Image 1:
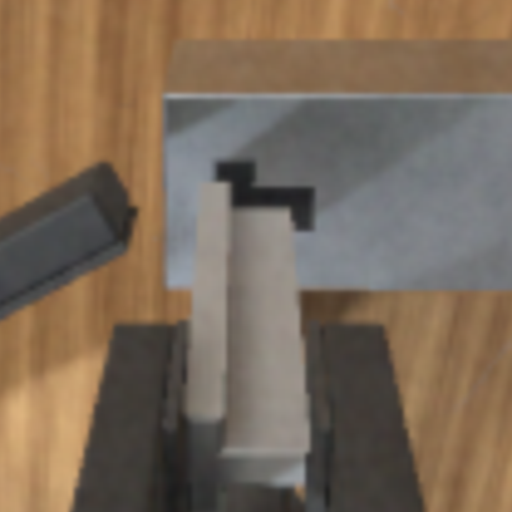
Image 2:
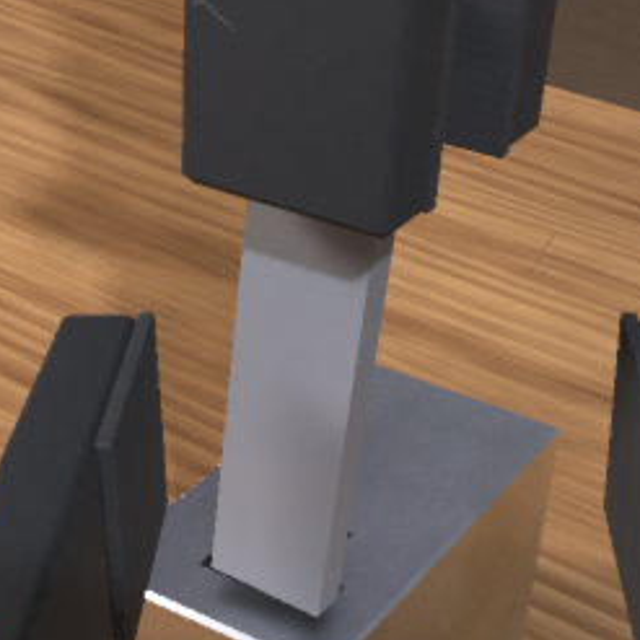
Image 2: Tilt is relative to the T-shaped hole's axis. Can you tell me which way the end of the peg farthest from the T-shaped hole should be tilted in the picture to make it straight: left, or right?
Left
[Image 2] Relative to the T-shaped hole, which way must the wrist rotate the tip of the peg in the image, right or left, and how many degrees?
Right, 3 degrees
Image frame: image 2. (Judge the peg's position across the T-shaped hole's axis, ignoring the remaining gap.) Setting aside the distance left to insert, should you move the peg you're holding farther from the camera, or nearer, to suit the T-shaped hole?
Farther
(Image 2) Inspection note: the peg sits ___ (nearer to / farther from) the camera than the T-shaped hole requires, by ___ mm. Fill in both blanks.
Nearer to, 3.7 mm
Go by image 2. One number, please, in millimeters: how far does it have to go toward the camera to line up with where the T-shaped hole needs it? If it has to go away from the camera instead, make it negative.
-3.7 mm
